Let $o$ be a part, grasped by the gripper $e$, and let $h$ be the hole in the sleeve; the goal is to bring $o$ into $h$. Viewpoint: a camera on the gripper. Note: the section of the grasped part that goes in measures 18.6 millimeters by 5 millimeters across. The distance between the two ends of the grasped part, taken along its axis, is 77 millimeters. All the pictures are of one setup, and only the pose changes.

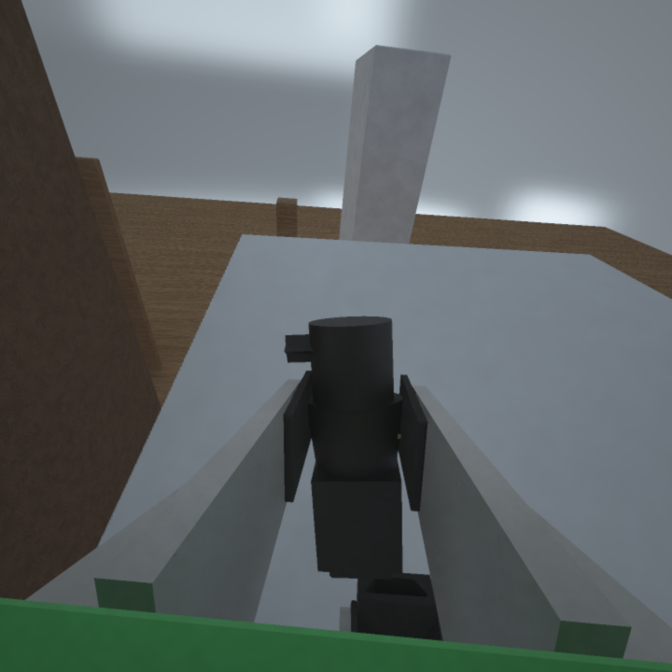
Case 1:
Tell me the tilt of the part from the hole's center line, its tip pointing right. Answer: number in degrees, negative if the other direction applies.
4
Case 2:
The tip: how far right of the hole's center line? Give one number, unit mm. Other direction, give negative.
-10.9

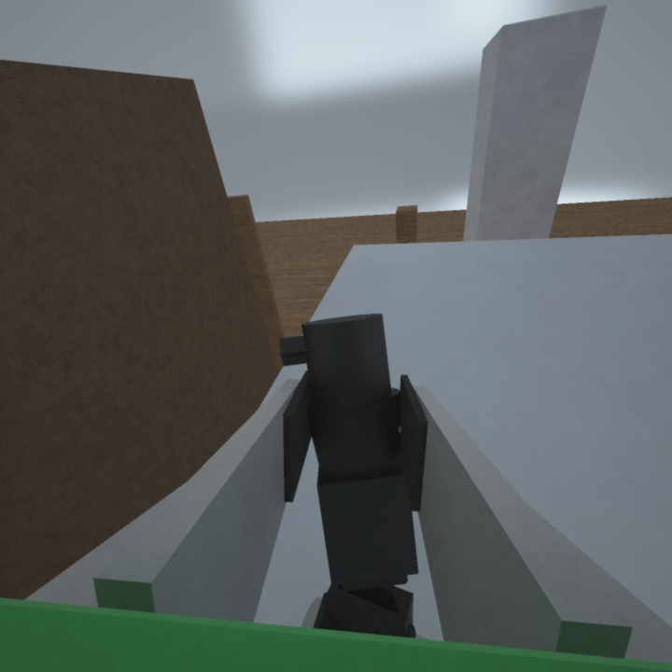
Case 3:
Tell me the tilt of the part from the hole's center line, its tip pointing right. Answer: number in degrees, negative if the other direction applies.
5
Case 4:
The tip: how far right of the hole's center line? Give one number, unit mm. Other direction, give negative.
1.5
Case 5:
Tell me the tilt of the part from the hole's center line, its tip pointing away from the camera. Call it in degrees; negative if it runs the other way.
-2

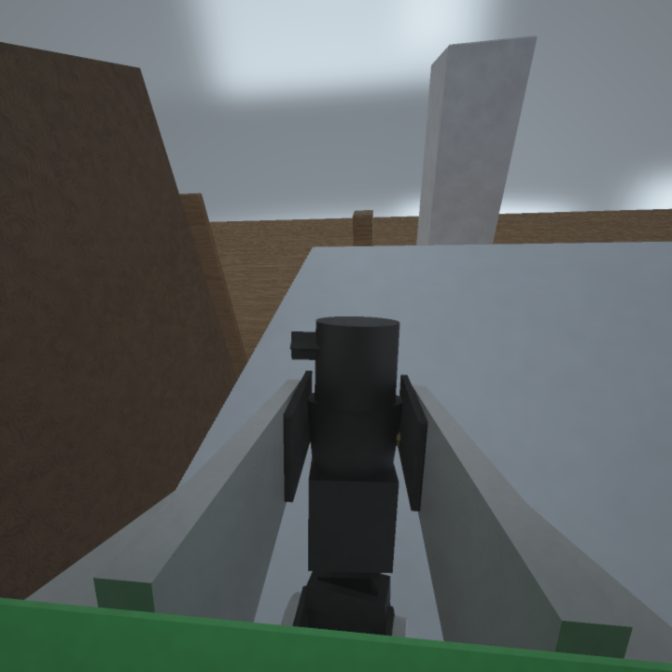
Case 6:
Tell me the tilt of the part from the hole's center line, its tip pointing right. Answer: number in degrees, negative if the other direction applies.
-3
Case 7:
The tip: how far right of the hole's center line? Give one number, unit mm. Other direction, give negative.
0.0
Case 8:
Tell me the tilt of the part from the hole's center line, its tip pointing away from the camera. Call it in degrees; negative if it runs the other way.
2

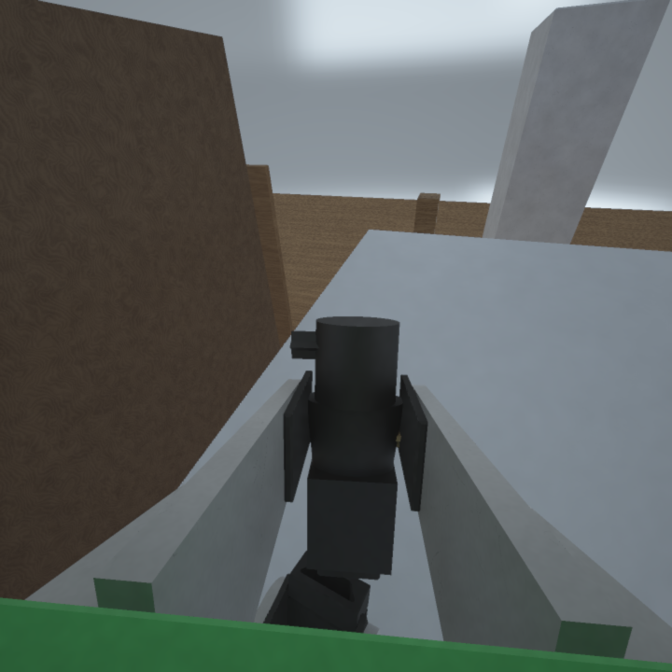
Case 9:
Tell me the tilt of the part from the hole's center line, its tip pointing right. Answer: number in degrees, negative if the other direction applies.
3
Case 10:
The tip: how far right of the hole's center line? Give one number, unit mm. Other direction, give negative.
5.6
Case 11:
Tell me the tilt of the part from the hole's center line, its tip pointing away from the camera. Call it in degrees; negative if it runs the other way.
-1

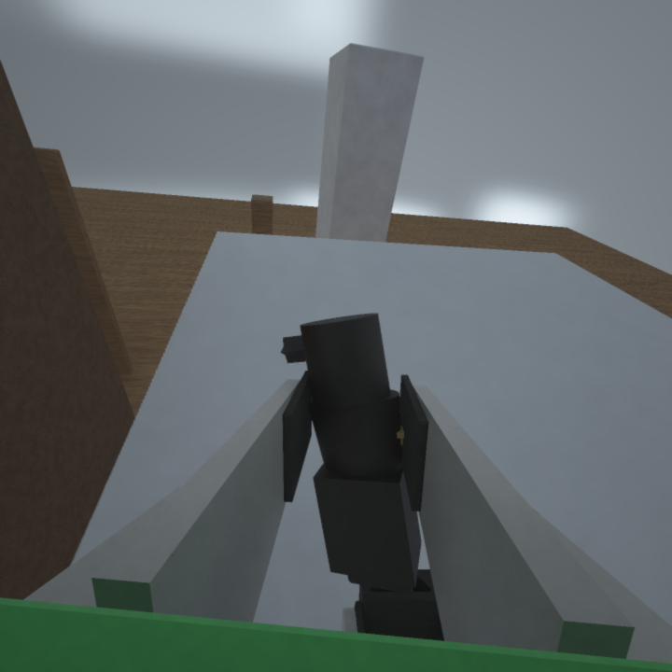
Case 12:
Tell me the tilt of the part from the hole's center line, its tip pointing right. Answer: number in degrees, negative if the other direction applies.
12
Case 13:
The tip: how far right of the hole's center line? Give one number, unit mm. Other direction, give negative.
-5.4
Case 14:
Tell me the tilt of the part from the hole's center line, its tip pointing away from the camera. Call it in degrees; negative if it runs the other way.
-3

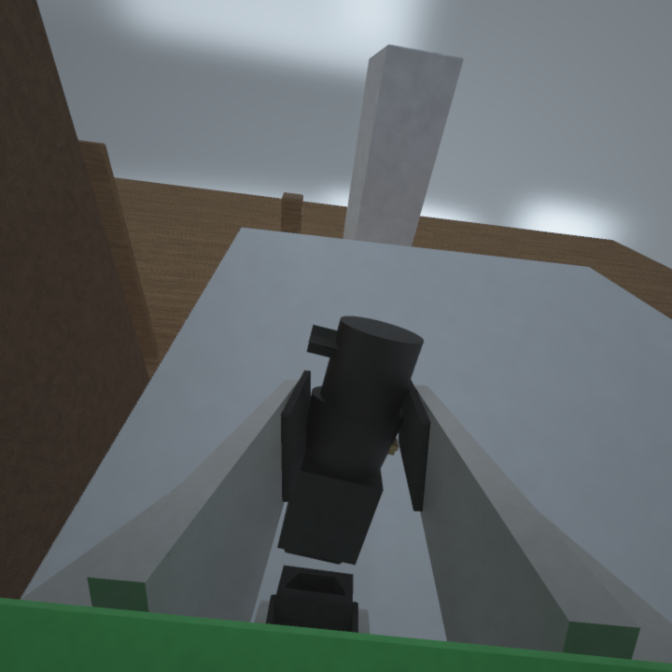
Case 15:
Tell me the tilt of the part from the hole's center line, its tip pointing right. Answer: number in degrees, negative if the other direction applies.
-10
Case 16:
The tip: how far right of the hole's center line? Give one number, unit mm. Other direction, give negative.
-1.8
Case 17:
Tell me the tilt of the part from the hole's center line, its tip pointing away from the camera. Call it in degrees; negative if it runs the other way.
6
